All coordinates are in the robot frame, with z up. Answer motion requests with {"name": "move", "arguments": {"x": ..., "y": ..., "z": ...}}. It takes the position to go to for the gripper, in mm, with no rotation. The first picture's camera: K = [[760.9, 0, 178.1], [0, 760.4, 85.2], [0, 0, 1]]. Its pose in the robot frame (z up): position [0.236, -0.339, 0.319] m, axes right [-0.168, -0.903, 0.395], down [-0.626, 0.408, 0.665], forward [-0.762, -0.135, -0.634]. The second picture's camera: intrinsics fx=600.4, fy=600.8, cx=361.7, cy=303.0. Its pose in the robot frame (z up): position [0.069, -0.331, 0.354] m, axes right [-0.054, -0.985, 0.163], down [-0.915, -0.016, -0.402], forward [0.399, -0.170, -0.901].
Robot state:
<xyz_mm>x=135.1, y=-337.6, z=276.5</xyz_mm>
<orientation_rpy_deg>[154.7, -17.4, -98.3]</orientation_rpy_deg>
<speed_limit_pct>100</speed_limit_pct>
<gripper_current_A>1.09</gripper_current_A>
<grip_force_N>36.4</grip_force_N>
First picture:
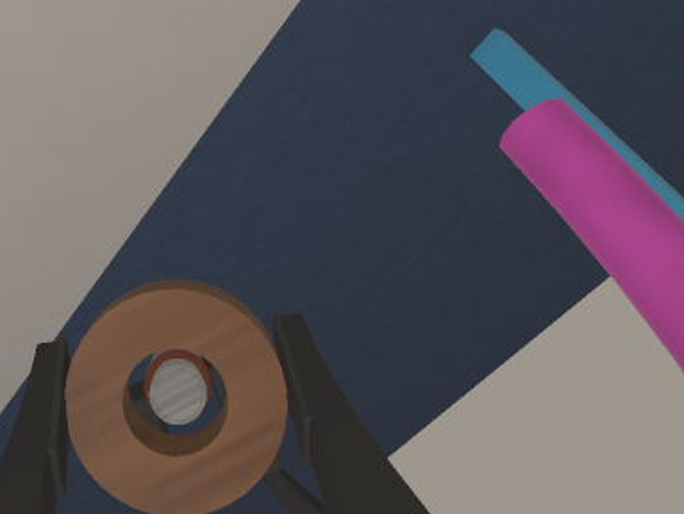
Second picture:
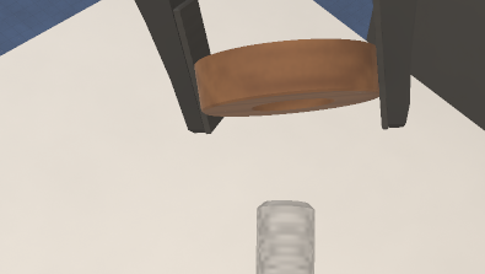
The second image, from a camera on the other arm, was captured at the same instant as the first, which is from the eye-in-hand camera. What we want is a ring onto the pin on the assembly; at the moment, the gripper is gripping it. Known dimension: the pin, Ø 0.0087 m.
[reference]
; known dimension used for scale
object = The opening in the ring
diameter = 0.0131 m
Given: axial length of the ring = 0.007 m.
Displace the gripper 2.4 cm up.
{"name": "move", "arguments": {"x": 135.1, "y": -337.6, "z": 300.5}}
